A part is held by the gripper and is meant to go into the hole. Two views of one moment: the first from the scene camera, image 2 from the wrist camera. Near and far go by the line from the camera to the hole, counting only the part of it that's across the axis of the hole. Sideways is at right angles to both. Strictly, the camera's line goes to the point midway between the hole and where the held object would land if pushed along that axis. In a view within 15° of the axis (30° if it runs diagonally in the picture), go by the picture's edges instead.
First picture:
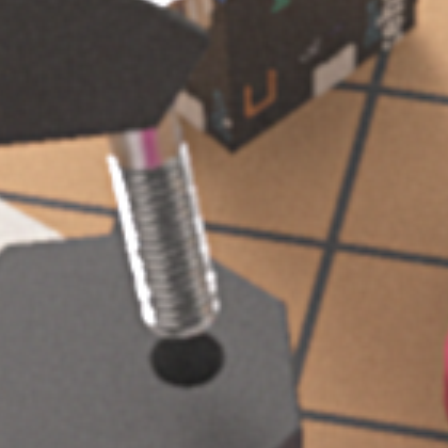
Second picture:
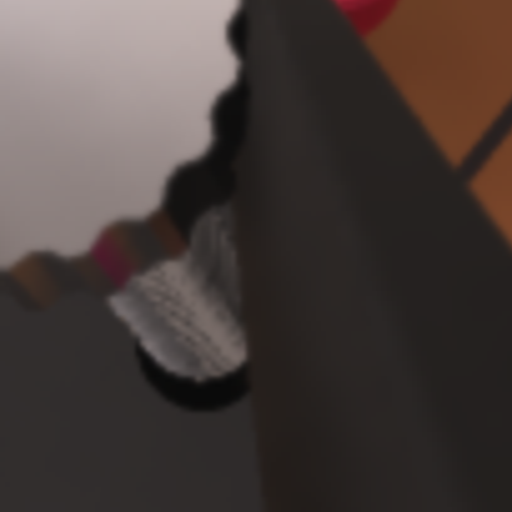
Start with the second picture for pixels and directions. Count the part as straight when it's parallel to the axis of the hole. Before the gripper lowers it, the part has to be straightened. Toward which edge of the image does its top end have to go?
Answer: Right
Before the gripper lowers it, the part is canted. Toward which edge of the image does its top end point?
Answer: Left
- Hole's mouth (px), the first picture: (187, 358)
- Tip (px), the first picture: (183, 317)
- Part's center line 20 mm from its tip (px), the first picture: (161, 217)
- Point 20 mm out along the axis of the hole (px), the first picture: (181, 279)
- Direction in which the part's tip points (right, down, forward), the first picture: [0.15, 0.73, 0.67]
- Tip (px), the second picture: (201, 314)
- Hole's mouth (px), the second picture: (200, 343)
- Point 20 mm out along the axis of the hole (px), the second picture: (219, 284)
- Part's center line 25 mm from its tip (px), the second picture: (146, 233)
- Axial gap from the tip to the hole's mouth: 9.8 mm
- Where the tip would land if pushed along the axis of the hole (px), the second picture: (193, 342)
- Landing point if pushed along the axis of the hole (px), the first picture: (186, 355)
